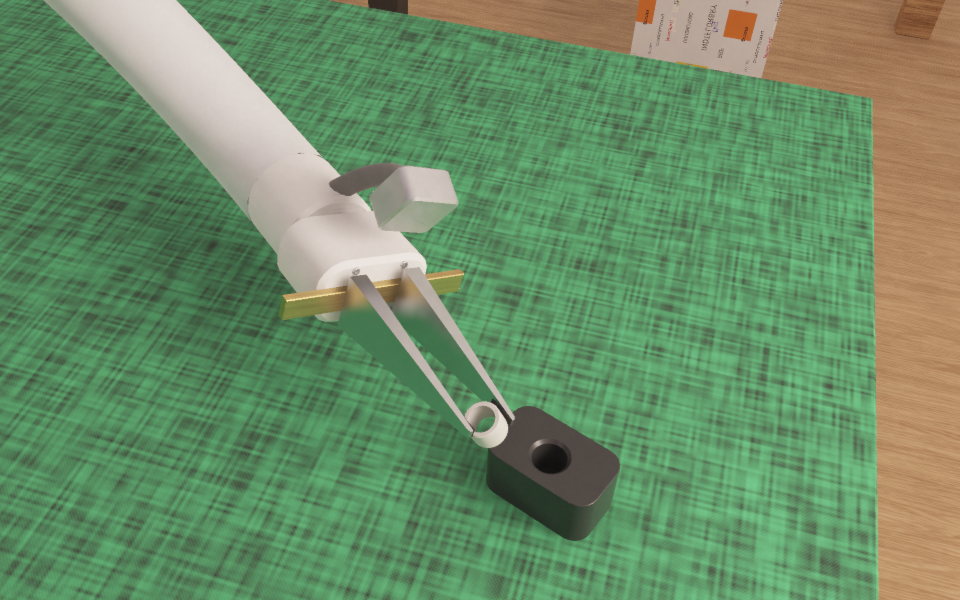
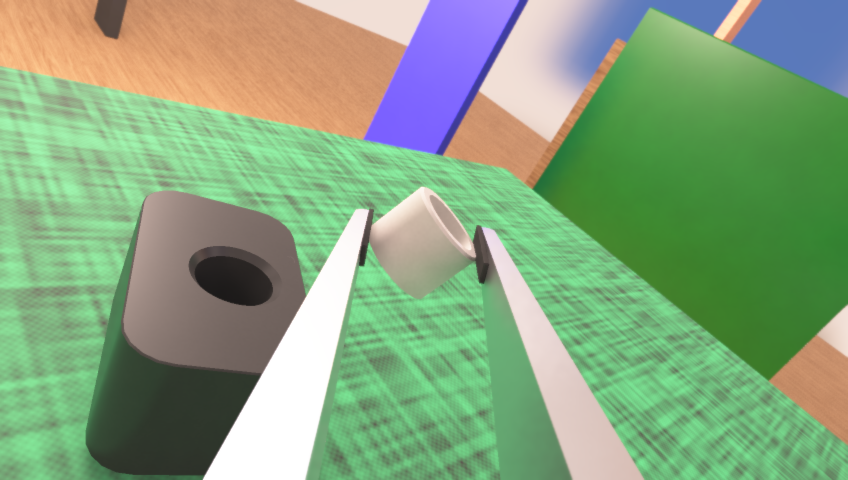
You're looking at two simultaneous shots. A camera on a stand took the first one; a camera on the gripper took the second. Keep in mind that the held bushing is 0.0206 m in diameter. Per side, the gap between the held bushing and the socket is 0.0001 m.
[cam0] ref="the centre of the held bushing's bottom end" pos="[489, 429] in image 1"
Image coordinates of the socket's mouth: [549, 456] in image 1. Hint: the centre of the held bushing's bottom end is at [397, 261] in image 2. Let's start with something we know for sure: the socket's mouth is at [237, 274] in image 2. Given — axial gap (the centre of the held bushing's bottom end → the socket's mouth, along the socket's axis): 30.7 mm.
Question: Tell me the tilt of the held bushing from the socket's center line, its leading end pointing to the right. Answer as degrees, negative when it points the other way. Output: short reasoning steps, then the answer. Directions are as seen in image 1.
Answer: Leading end at [489, 429]
10 mm back along its center line: [484, 423]
If it were straight, that would be at [490, 418]
The difference has a component of 5.3 px to the left
At about 1.87 px/mm, that's 5.3 / 1.87 = 2.8 mm
Its back end leans asin(2.8 / 10) = 16° that way, so its leading end points to the right
Final answer: +16
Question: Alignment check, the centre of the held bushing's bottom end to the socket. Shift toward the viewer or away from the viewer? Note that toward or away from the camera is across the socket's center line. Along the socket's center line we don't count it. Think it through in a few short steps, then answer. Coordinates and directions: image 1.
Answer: Image 1: leading end at [489, 429], socket at [549, 456]
Image 2: leading end at [397, 261], socket at [237, 274]
Let g be the gap along the axis, d the offset away from image 1's camera, and s the offset to the right in image 1
s ≈ -34.9 mm
In image 1 it looks 8.5 mm out along the axis: 0.59 g + 0.81 d + 0.04 s = 8.5
In image 2 it looks 15.0 mm out along the axis: 0.82 g - 0.4 d + 0.41 s = 15.0
Solving: g = 30.8 mm, d = -10.2 mm
Final answer: Away
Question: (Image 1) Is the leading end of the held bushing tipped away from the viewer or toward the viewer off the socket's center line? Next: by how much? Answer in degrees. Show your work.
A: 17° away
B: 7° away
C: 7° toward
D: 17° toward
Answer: Leading end at [489, 429]
10 mm back along its center line: [484, 423]
If it were straight, that would be at [490, 418]
The difference has a component of 4.3 px toward the viewer
At about 1.49 px/mm, that's 4.3 / 1.49 = 2.9 mm
Its back end leans asin(2.9 / 10) = 17° that way, so its leading end points away from the viewer
Final answer: A
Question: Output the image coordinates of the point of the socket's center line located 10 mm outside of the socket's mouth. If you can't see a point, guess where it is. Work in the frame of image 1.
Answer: [551, 445]
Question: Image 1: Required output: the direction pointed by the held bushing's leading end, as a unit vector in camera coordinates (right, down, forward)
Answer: [0.28, 0.48, 0.83]
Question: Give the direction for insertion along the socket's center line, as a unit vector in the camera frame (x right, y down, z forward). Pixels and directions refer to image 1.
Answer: [-0.04, 0.71, 0.71]
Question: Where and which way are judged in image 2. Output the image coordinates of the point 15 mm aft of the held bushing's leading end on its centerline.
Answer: [448, 224]
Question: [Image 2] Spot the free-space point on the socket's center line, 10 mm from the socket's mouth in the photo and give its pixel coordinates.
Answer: [249, 244]
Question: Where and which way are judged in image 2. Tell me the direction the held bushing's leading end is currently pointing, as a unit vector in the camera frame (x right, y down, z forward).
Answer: [-0.78, 0.58, 0.25]
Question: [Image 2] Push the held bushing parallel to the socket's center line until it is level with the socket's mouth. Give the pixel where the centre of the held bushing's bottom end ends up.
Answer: [344, 355]
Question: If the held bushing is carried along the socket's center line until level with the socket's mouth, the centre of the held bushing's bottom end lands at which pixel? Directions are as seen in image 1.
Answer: [487, 463]
